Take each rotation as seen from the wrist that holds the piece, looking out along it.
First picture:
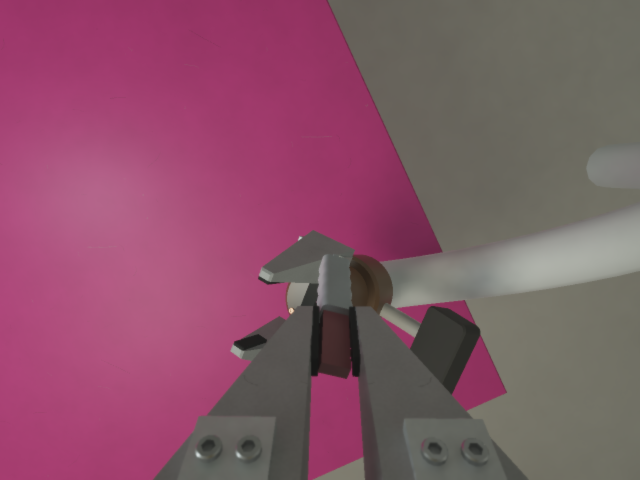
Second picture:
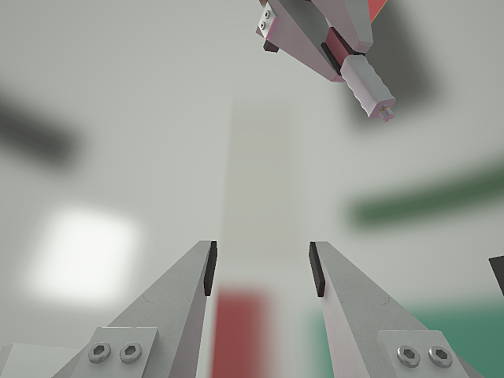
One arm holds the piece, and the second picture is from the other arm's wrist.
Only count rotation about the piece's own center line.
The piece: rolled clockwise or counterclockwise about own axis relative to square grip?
Clockwise

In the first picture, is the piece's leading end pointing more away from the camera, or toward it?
Away
